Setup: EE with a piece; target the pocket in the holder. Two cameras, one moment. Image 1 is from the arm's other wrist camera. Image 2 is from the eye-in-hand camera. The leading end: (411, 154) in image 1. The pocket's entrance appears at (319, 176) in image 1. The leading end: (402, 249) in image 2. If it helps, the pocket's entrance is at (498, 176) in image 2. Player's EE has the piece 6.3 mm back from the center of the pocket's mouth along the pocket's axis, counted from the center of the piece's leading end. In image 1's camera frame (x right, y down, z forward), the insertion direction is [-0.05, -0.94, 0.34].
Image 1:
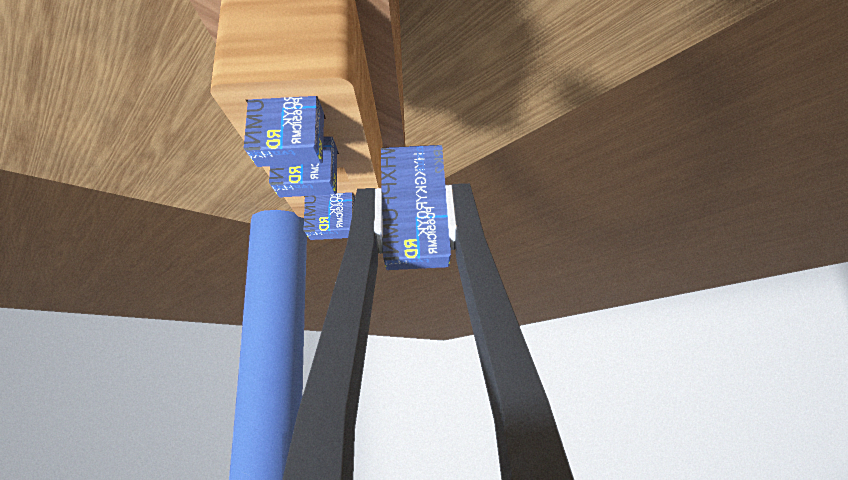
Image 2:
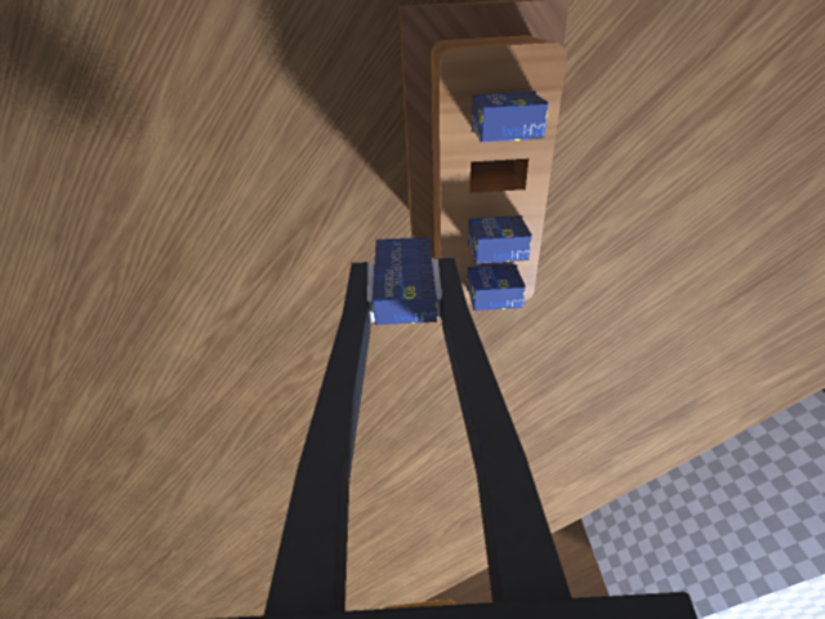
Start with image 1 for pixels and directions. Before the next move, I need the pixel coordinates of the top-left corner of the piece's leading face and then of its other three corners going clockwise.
(382, 147), (440, 144), (439, 160), (384, 162)
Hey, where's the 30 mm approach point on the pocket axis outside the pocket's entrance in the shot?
(317, 251)
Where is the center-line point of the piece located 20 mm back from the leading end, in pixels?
(414, 209)
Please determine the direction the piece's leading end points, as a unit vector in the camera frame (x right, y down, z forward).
[-0.05, -0.93, 0.37]
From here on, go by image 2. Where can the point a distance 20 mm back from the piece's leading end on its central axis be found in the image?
(404, 279)
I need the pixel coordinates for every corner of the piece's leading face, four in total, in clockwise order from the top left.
(377, 239), (427, 237), (427, 259), (379, 261)
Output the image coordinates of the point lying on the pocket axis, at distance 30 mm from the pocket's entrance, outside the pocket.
(518, 209)
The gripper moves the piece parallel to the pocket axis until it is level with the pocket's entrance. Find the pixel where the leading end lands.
(402, 242)
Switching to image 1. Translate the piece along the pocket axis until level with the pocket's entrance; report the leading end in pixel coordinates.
(411, 137)
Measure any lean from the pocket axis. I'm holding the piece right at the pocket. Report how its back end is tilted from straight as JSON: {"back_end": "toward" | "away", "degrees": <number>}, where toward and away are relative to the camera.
{"back_end": "toward", "degrees": 2.3}
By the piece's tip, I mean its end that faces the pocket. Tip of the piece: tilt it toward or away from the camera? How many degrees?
Toward, 2.3°
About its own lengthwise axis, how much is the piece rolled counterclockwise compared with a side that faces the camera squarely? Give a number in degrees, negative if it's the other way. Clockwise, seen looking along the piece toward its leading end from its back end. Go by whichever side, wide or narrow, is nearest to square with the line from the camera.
+0.3
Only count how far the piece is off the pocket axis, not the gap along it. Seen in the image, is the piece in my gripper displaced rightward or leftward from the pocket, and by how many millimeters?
Rightward, 32.0 mm
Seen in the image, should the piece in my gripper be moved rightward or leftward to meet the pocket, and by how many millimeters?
Leftward, 32.0 mm
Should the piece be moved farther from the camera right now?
Yes
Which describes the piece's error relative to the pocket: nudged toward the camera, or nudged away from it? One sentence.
It's nudged toward the camera.
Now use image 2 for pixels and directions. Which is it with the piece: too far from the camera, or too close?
Too far from the camera, 14.2 mm.
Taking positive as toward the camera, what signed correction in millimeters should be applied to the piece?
+14.2 mm
